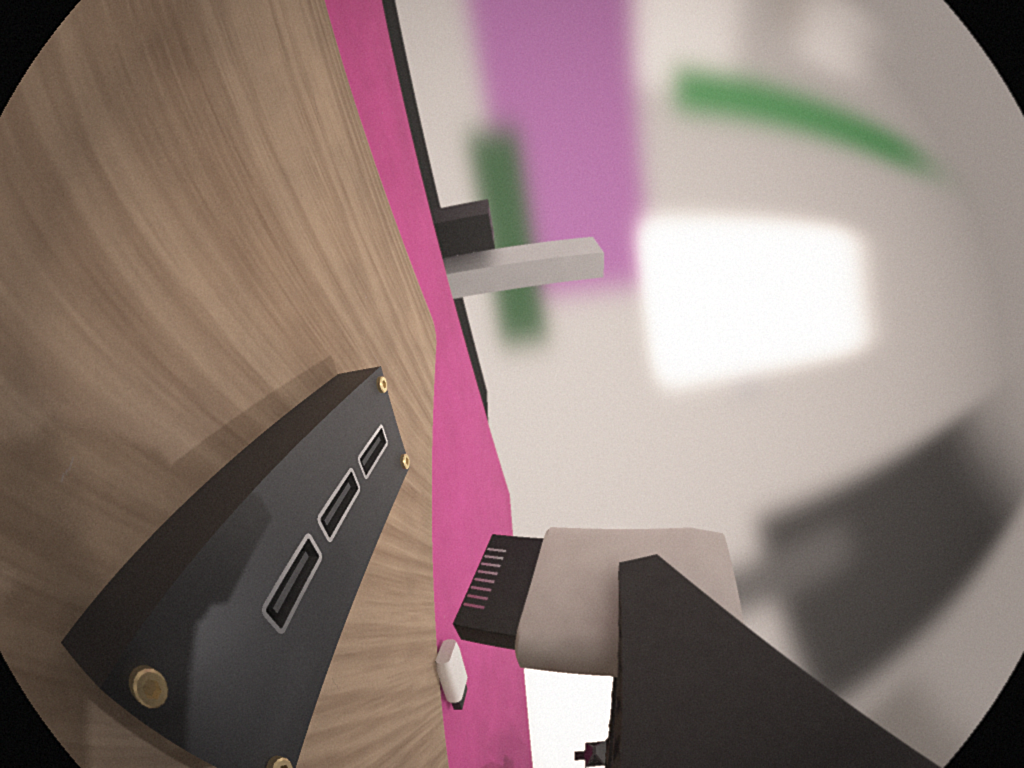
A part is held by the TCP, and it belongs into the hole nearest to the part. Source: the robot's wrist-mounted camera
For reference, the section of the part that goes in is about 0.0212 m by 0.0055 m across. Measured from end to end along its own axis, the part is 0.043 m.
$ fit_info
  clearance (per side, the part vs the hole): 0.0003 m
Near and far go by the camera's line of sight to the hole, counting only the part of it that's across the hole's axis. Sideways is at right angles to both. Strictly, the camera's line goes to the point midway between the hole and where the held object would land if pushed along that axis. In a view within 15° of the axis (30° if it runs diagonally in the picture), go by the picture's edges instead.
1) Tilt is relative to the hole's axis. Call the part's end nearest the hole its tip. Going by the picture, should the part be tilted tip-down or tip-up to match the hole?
tip-down
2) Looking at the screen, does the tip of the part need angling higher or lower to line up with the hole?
Lower
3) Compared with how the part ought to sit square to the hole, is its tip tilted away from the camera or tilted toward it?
Away from the camera
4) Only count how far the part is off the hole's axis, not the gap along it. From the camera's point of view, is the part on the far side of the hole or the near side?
The far side
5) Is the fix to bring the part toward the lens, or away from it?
Toward the lens, 1.4 mm.
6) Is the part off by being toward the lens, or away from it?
Away from the lens, 1.4 mm.
